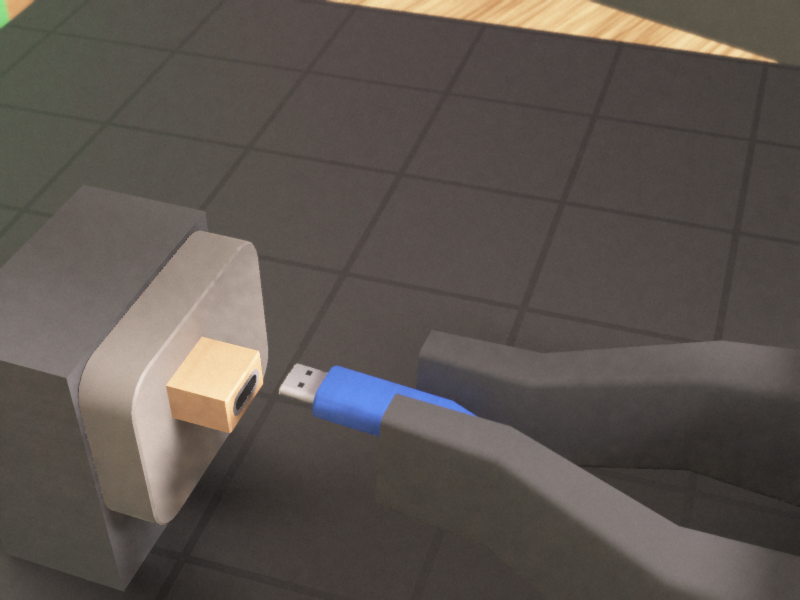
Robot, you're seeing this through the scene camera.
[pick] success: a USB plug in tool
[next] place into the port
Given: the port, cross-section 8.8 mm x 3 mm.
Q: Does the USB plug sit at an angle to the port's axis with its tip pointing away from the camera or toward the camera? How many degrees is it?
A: Toward, 4 degrees
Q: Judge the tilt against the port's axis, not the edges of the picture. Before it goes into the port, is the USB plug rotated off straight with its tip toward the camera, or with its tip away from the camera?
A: It's rotated with its tip toward the camera.
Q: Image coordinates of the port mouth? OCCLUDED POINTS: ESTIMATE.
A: [246, 392]
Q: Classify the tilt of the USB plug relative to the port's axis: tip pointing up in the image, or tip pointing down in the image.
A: Up
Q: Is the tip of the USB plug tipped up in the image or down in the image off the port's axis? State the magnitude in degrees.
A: Up, 3 degrees
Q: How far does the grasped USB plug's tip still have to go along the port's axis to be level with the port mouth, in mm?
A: 9.9 mm
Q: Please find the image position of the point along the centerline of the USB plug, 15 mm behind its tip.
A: [365, 403]
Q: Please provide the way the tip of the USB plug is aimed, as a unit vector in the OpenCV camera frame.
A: [-0.94, -0.27, 0.21]
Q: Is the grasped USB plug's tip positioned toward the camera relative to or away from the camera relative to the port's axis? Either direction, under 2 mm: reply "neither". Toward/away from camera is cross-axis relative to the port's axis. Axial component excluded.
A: Toward
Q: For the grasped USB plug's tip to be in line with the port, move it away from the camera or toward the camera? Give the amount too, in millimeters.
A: Away, 7.0 mm
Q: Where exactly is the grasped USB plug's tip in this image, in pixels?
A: [287, 379]
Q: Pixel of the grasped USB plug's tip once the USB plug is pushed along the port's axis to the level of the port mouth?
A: [238, 366]
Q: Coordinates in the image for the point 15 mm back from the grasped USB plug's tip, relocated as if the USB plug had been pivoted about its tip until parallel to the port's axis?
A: [365, 398]
